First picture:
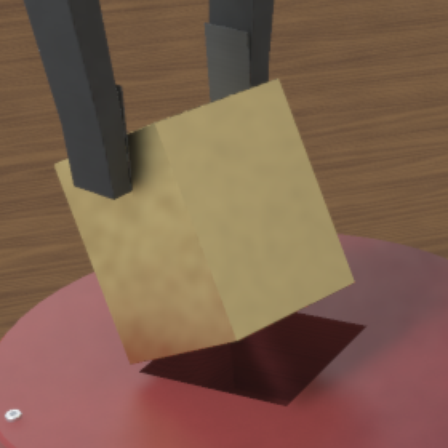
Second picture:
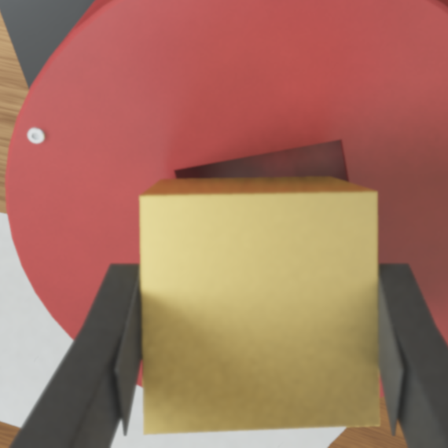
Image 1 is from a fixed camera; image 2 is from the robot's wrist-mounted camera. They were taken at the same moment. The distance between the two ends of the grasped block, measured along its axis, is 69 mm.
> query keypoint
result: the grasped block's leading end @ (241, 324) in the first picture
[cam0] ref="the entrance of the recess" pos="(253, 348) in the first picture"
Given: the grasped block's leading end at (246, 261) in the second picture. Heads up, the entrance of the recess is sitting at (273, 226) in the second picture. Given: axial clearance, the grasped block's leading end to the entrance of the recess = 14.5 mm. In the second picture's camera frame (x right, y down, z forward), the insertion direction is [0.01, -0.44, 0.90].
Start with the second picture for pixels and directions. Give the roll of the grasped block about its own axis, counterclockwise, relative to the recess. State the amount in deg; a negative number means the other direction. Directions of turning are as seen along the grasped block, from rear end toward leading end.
-12
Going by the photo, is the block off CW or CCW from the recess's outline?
It's off 12° CW.
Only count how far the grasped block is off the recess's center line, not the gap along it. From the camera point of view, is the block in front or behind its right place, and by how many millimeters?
Behind, 4 mm
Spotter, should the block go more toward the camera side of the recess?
Yes
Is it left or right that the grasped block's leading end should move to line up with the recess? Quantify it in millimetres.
Right, 9 mm
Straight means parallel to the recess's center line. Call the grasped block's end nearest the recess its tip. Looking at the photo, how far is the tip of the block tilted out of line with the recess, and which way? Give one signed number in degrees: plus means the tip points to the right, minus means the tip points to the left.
-4°
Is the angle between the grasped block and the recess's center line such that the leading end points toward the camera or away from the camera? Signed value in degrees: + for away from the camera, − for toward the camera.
26
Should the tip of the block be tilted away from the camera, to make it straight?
No
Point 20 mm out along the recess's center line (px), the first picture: (248, 294)
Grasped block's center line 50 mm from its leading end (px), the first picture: (186, 177)
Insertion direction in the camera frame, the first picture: [0.12, 0.90, 0.42]
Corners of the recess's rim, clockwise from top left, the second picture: (173, 170), (341, 139), (366, 278), (213, 303)
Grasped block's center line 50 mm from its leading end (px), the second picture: (256, 294)
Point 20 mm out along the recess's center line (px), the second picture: (274, 260)
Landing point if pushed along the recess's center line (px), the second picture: (247, 236)
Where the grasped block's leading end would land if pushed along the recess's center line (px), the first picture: (245, 363)
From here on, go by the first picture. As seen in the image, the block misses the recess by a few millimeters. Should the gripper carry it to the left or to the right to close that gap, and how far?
To the right, 3 mm
